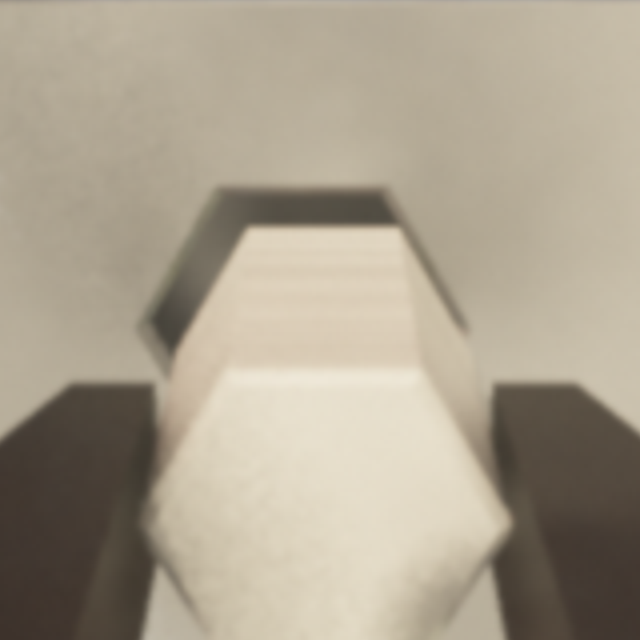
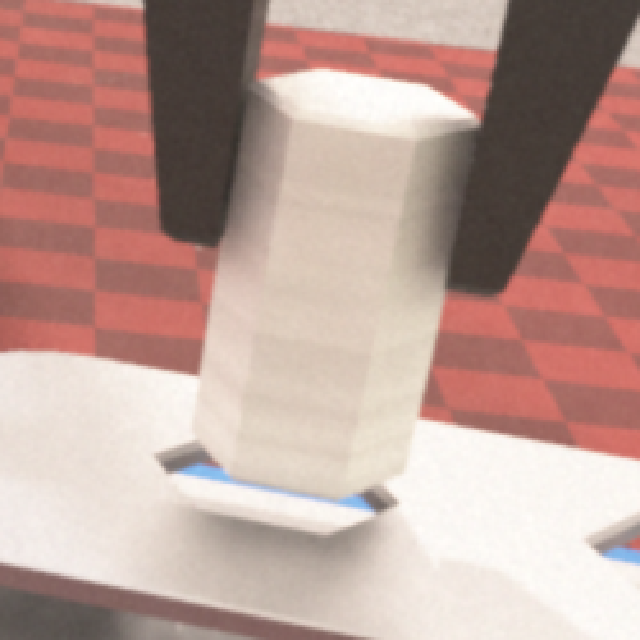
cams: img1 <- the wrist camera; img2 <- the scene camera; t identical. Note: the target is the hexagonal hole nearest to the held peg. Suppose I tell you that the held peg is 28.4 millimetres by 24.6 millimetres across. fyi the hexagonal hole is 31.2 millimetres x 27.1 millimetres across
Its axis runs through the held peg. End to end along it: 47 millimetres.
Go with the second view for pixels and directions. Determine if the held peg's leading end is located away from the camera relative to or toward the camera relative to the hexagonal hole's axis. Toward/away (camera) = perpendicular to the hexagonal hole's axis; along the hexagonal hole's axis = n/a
toward

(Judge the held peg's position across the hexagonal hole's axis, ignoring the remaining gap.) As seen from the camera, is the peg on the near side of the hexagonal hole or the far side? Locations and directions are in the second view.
near

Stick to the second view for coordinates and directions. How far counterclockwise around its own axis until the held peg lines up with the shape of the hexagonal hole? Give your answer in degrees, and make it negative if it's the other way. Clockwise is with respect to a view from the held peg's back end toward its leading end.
0

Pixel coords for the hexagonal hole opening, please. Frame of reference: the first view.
[302, 329]

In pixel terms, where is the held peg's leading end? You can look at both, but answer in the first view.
[323, 347]

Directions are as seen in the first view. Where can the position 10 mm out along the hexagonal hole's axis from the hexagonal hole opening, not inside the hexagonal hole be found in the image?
[301, 359]

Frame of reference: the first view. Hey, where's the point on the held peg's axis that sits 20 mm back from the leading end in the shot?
[323, 413]

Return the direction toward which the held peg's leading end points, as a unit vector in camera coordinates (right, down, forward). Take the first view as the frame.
[0.00, -0.31, 0.95]

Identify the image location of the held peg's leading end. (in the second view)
[295, 459]

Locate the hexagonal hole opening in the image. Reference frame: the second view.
[275, 478]

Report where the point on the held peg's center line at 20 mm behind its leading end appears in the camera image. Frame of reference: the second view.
[323, 312]

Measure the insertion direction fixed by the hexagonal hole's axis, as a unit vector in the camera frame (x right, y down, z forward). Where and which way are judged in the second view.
[-0.11, 0.86, 0.50]

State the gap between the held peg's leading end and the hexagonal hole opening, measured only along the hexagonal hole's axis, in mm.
3.6

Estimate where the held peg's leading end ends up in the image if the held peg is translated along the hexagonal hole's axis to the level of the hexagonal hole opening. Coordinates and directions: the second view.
[290, 484]

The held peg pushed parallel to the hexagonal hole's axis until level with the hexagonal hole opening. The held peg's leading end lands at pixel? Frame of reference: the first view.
[323, 337]
